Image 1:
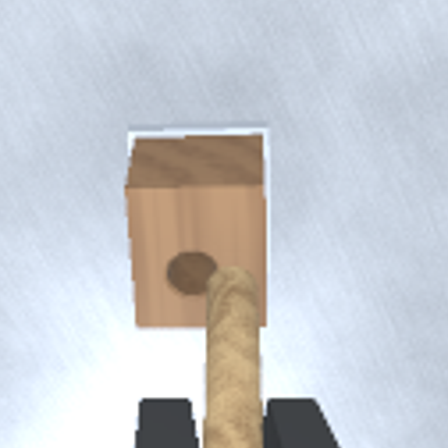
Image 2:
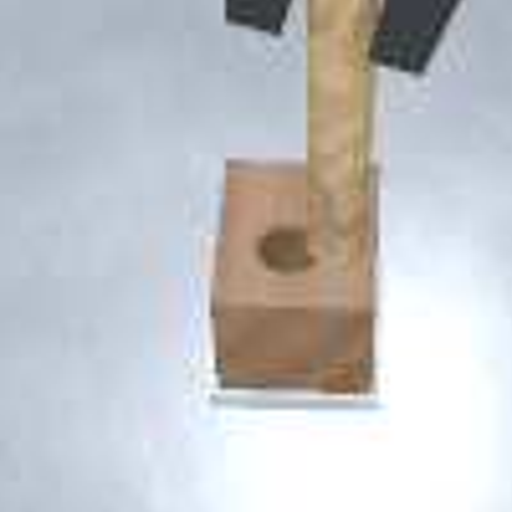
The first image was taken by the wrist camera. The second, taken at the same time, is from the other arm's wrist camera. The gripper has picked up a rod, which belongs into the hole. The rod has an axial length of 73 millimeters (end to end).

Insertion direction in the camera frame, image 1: [0.17, -0.52, 0.84]
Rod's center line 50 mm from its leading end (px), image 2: (343, 18)
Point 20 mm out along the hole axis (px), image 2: (286, 164)
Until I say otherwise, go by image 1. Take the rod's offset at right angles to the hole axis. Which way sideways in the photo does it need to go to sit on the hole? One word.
left
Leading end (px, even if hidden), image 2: (336, 248)
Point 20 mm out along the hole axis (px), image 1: (188, 331)
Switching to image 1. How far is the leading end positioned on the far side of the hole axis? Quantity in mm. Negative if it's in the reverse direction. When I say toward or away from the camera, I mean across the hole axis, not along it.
0.8
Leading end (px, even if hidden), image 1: (232, 284)
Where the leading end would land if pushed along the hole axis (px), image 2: (336, 254)
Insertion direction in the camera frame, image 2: [0.00, 0.59, 0.81]
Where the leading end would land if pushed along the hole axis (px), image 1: (232, 280)
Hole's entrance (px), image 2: (289, 246)
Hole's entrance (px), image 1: (192, 275)
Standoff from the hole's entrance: 1.4 mm
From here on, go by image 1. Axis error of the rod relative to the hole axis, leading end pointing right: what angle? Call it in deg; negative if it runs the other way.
-0.9
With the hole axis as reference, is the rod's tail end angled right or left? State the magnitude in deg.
Right, 0.9°
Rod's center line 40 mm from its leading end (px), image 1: (233, 408)
